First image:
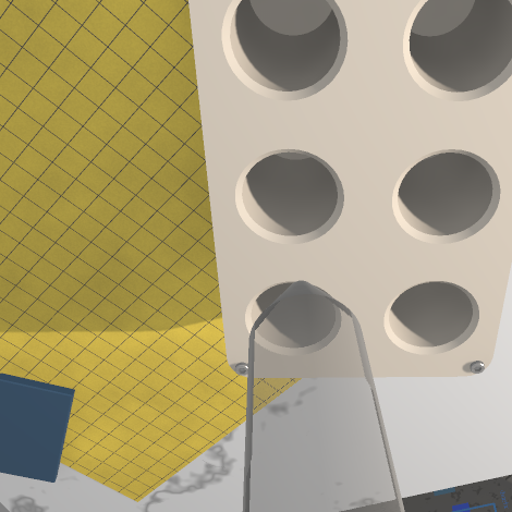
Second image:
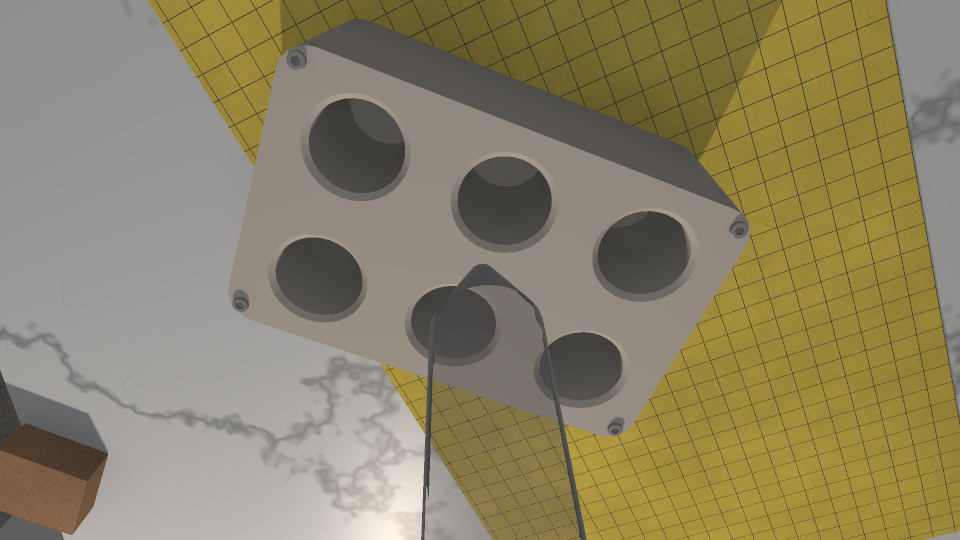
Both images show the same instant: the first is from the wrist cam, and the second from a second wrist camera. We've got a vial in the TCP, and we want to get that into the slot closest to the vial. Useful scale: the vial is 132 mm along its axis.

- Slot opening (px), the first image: (289, 198)
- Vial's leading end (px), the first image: (301, 291)
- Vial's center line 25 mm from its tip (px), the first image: (306, 346)
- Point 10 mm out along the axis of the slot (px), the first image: (288, 215)
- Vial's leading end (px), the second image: (482, 274)
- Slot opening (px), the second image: (504, 204)
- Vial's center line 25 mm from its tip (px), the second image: (487, 335)
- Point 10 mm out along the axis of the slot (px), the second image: (503, 216)
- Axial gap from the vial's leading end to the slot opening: 43.1 mm
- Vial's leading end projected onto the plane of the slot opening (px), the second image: (488, 212)
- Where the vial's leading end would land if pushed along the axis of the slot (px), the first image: (303, 209)

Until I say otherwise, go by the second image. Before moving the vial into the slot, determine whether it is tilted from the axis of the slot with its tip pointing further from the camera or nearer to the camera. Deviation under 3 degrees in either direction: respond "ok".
Nearer

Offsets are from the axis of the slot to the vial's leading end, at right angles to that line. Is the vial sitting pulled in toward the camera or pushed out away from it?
Pushed out away from the camera, 3.1 mm.

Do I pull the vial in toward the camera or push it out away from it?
Pull it in toward the camera, 3.1 mm.

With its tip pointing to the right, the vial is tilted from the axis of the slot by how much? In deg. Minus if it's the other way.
-6

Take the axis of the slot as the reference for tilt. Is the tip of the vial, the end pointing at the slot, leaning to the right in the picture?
No
